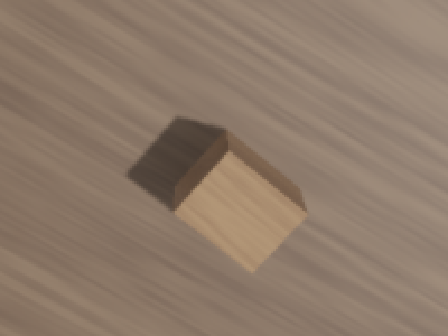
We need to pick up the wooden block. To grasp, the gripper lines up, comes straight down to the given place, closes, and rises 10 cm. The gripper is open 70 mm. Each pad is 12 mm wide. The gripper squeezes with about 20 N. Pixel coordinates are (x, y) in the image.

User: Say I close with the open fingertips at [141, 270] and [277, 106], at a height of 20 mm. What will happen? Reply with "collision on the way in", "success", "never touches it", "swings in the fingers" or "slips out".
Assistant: success
